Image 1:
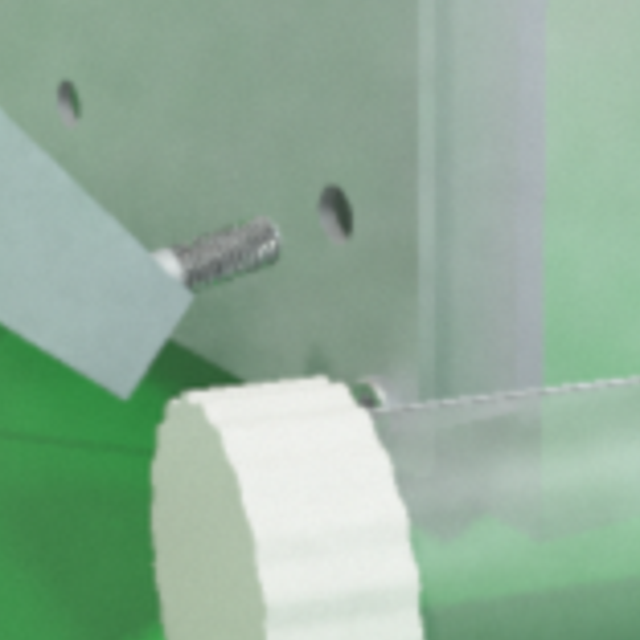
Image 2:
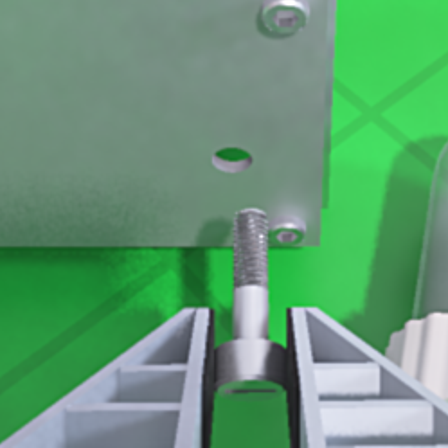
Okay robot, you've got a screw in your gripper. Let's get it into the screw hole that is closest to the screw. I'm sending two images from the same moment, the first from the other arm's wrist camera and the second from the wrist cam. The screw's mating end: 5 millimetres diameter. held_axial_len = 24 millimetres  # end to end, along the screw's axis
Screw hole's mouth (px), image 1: (335, 214)
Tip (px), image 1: (268, 238)
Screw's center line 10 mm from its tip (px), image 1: (180, 270)
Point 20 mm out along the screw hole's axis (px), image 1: (160, 245)
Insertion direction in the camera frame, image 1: [0.89, -0.10, 0.45]
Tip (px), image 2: (250, 216)
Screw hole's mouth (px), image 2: (232, 160)
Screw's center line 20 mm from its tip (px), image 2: (250, 359)
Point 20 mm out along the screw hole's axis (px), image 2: (226, 280)
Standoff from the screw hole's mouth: 9.7 mm
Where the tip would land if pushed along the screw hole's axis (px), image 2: (252, 160)
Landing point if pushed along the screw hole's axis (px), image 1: (352, 223)
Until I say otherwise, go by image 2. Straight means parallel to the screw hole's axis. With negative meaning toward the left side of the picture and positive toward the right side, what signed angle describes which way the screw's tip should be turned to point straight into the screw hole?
+2°
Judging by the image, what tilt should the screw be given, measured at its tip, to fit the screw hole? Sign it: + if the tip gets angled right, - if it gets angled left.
2°
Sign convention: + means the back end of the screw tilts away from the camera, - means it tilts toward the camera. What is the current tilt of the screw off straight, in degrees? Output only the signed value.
+8
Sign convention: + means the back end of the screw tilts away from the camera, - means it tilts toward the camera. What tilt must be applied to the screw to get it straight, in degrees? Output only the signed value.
-8
